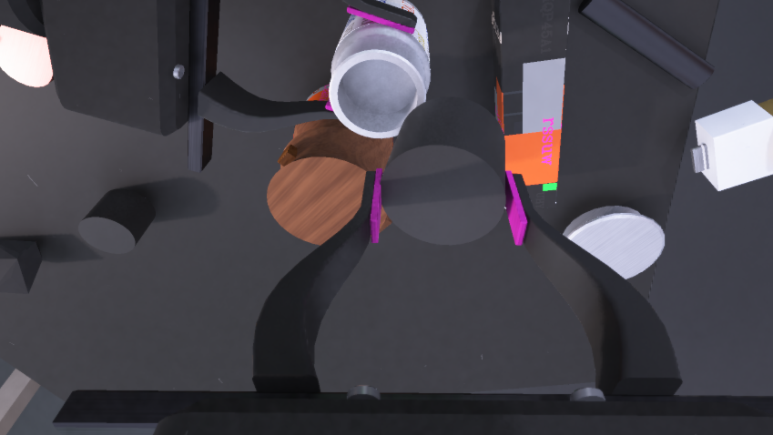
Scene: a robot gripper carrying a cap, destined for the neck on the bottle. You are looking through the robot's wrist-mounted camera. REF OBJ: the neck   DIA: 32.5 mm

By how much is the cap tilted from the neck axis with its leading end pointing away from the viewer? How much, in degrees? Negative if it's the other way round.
0.3
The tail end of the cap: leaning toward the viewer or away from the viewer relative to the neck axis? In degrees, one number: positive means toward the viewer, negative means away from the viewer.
0.3
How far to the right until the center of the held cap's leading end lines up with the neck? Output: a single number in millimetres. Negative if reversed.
-24.8
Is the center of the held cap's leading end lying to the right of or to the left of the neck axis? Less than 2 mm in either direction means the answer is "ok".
right
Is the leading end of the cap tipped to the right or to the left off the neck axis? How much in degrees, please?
right, 9.6°
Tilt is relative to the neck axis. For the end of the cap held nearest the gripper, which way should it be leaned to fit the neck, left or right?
right
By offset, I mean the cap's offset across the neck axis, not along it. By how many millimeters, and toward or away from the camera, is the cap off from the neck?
15.0 mm away from the camera.
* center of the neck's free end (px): (377, 97)
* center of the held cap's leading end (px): (451, 145)
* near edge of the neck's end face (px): (374, 52)
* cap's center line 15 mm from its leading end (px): (446, 169)
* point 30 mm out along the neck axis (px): (370, 145)
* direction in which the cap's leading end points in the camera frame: [0.16, -0.57, 0.80]
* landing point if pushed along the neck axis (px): (449, 136)
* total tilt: 9.6°
